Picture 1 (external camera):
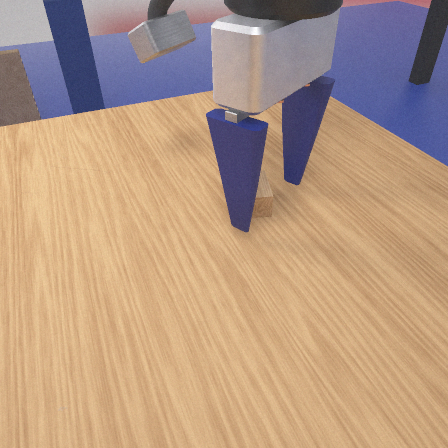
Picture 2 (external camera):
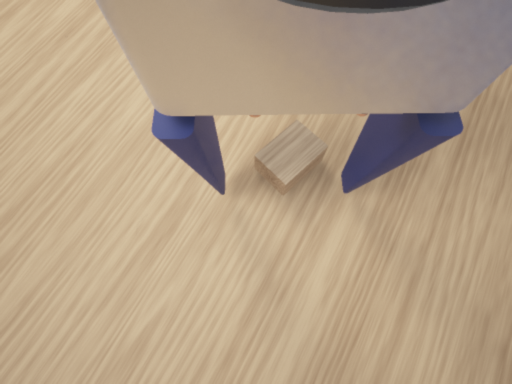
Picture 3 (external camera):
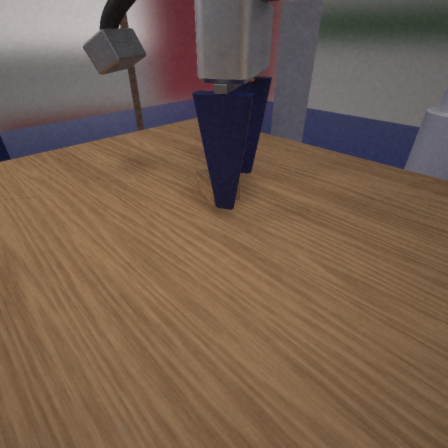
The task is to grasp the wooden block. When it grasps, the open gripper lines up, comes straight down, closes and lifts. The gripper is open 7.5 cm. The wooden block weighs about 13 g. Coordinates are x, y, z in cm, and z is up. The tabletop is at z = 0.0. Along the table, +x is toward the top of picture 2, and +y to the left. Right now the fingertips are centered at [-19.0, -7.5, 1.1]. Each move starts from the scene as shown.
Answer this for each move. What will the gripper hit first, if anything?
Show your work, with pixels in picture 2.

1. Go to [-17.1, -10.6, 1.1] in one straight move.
Path of the gripper's tip: [283, 184] to [329, 157]
Height above the table: 1.1 cm to 1.1 cm
After 2.2 cm, a finger hits the wooden block at [254, 155].
Answer: The wooden block

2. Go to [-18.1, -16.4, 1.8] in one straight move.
Path of the gripper's tip: [283, 184] to [425, 165]
Height above the table: 1.1 cm to 1.8 cm
After 2.5 cm, a finger hits the wooden block at [263, 163].
Answer: The wooden block

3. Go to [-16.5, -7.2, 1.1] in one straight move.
Path of the gripper's tip: [283, 184] to [279, 149]
Height above the table: 1.1 cm to 1.1 cm
Nothing is in the way.
Answer: Nothing
